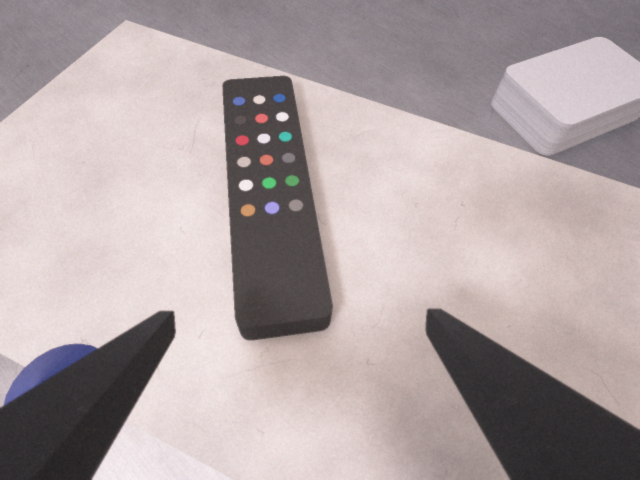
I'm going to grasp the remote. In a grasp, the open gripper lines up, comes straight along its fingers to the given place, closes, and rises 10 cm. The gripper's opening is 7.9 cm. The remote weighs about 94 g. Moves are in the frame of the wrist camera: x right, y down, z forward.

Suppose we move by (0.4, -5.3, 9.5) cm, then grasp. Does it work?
No.

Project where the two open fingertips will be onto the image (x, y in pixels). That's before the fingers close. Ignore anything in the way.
(243, 188) and (390, 188)

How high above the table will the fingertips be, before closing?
1.1 cm

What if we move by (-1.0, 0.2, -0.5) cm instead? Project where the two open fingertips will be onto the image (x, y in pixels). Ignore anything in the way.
(136, 331) and (398, 329)

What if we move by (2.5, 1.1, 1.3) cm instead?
(261, 348) and (488, 345)

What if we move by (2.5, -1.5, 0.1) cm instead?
(256, 274) and (503, 273)
